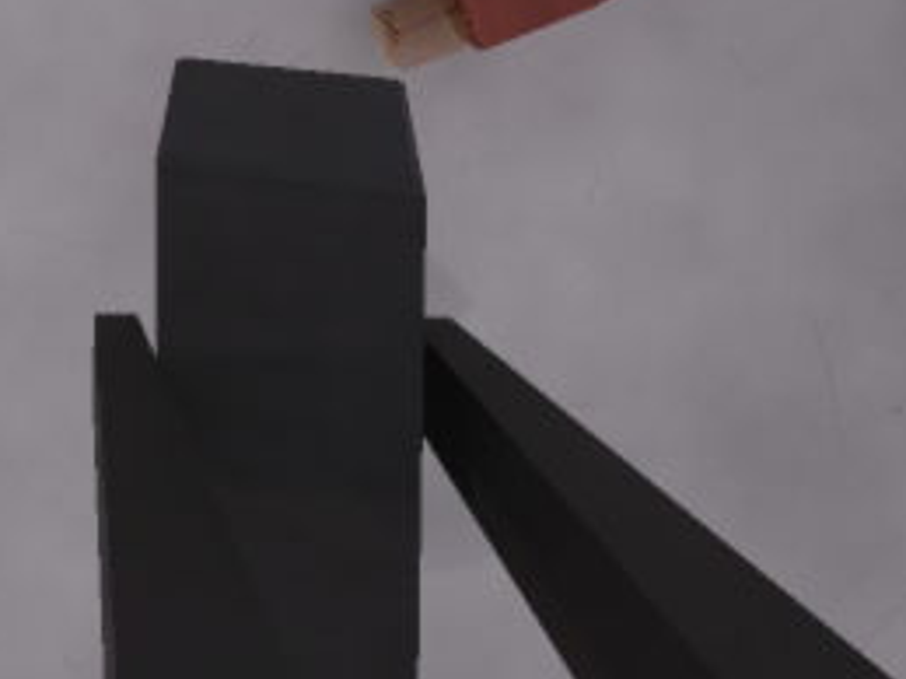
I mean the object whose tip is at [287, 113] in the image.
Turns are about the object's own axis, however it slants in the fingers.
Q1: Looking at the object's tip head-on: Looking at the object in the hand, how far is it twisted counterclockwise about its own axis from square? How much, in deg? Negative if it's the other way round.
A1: -18
